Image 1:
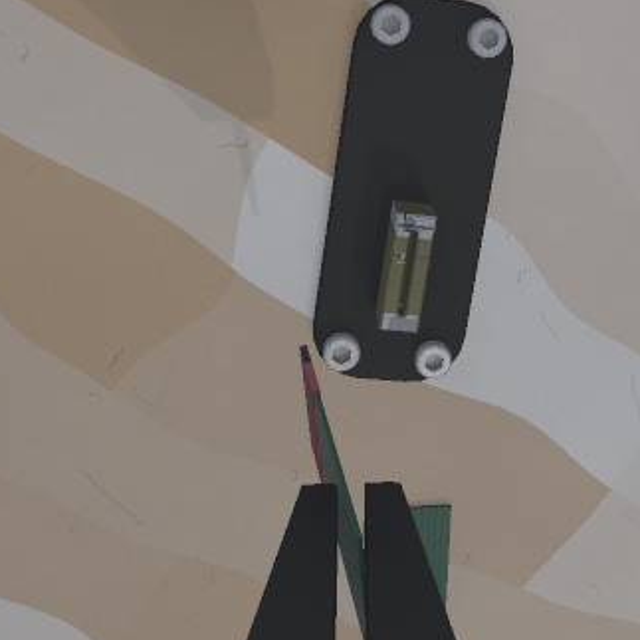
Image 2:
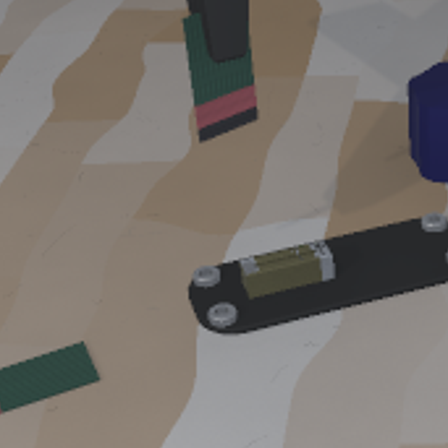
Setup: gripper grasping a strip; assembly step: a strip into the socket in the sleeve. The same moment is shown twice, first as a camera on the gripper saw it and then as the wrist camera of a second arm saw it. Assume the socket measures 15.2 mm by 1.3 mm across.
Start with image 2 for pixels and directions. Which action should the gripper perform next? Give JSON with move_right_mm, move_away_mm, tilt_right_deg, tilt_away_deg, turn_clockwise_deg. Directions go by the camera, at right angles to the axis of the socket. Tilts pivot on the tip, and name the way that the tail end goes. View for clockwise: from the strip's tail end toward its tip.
{"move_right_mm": 9.5, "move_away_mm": -13.9, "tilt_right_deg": 0, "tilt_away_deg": 10, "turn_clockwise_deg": 14}
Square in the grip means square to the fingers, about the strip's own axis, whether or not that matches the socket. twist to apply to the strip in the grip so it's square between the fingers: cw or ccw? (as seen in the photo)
cw
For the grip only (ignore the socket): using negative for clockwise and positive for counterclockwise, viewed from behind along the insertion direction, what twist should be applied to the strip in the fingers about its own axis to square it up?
-5.4°
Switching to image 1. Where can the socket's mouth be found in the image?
(407, 274)
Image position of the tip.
(308, 395)
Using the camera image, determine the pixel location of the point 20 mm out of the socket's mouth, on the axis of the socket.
(424, 332)
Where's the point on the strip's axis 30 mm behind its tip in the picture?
(359, 580)
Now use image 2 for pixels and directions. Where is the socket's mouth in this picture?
(285, 257)
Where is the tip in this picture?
(229, 130)
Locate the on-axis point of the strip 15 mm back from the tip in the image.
(222, 76)
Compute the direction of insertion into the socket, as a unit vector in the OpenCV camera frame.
[0.02, 0.79, 0.61]
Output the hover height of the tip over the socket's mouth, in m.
0.0273 m
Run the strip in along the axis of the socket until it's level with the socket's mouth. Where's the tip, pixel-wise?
(241, 230)
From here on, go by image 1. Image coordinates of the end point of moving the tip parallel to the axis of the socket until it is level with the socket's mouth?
(308, 303)
